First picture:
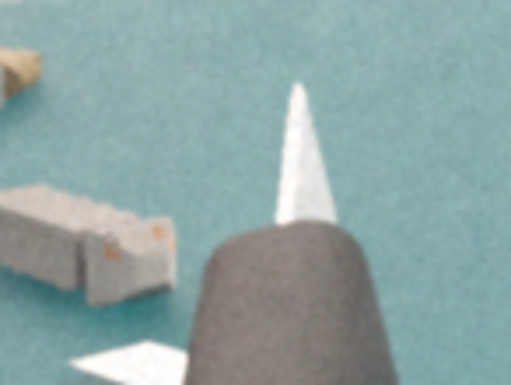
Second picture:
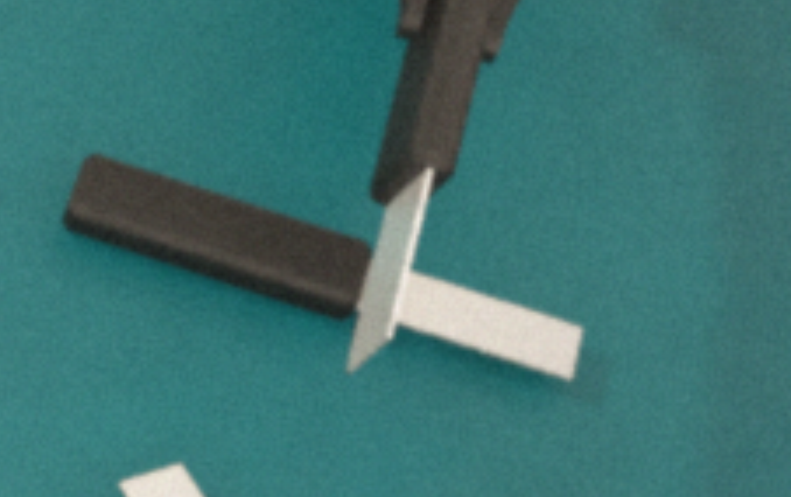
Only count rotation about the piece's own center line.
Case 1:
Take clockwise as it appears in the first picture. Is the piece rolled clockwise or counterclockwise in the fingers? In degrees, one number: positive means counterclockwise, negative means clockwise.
16
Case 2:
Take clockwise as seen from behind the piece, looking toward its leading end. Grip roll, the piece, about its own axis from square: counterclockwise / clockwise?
Counterclockwise
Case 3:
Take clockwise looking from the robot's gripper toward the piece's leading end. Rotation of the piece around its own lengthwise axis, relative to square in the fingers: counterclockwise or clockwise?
Counterclockwise
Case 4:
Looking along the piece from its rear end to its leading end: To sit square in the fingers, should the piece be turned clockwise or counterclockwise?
Clockwise
